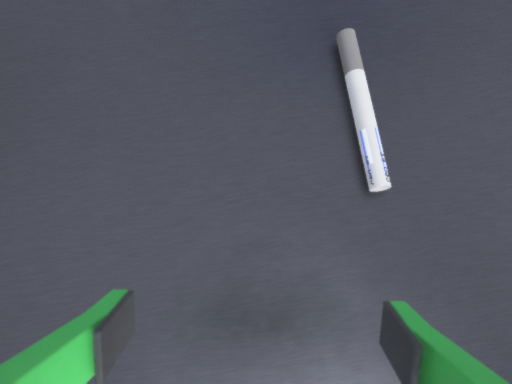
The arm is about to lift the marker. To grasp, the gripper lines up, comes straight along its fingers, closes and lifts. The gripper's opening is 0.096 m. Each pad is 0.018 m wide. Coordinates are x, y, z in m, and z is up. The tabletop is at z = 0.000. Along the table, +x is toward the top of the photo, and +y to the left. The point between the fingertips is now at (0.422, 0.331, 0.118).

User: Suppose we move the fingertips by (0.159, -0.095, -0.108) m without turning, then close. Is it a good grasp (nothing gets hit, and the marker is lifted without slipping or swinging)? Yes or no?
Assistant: Yes

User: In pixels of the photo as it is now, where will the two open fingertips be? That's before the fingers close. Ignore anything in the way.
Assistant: (314, 96) and (433, 100)

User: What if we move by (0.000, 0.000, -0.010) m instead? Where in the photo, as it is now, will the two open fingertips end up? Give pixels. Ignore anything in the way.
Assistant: (143, 310) and (372, 320)

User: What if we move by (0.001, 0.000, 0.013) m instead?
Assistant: (122, 311) and (393, 323)

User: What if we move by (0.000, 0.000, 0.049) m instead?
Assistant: (68, 325) and (448, 341)

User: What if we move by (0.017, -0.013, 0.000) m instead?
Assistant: (171, 267) and (409, 276)

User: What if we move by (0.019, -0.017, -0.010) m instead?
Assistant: (187, 263) and (408, 272)

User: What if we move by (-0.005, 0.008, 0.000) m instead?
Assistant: (113, 323) and (360, 334)

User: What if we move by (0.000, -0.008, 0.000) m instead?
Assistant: (156, 311) and (402, 321)

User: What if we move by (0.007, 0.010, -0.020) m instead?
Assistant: (129, 291) and (341, 300)
